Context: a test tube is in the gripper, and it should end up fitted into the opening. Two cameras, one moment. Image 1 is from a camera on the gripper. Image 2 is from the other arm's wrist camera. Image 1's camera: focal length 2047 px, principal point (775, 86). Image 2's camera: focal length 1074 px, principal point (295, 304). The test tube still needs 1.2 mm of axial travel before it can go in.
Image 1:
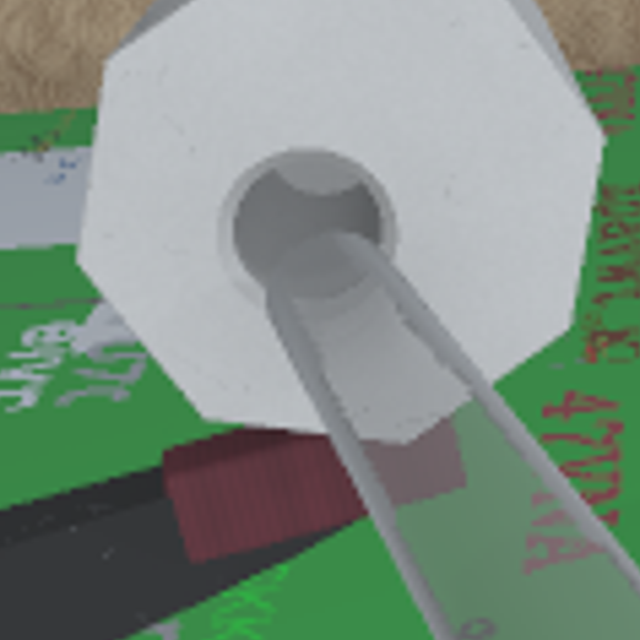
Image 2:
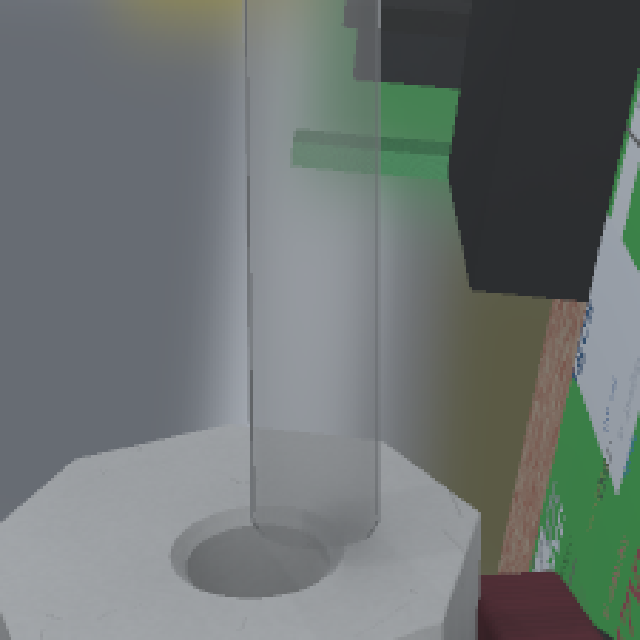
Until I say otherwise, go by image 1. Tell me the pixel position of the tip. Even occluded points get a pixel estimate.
(331, 292)
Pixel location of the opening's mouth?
(307, 235)
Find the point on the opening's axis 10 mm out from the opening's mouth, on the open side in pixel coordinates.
(303, 262)
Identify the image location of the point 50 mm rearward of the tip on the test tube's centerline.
(449, 473)
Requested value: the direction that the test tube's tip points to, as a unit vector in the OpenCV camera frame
[-0.37, -0.16, 0.92]
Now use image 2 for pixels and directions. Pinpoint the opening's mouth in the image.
(257, 548)
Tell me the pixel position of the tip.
(315, 528)
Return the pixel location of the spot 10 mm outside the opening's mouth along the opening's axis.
(252, 452)
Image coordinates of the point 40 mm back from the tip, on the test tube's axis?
(312, 103)
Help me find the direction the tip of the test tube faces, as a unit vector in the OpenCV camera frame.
[0.01, 0.99, 0.12]
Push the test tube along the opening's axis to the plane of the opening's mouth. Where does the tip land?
(316, 539)
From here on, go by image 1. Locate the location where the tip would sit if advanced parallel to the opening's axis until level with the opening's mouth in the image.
(332, 289)
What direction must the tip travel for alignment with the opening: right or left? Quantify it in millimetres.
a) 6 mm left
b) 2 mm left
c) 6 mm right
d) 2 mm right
b
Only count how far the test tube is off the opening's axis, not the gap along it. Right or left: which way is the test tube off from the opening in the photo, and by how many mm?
Right, 2 mm
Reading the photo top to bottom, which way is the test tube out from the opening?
Toward the bottom
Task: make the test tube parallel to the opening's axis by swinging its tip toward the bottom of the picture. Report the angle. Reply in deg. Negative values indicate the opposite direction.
0
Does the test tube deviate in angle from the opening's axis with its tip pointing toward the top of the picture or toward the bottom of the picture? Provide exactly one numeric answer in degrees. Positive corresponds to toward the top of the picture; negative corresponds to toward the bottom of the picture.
0
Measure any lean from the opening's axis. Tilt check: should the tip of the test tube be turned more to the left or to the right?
right
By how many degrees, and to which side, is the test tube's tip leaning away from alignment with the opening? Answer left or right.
11 degrees, left
